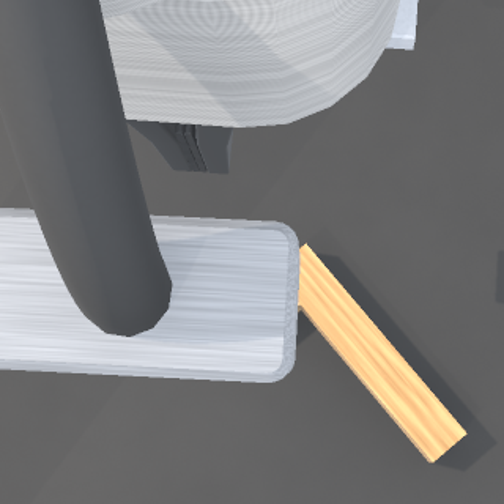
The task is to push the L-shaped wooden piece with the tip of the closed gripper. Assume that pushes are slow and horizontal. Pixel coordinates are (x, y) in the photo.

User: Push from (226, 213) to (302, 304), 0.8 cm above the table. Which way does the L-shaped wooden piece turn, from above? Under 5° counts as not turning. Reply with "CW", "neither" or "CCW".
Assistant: neither
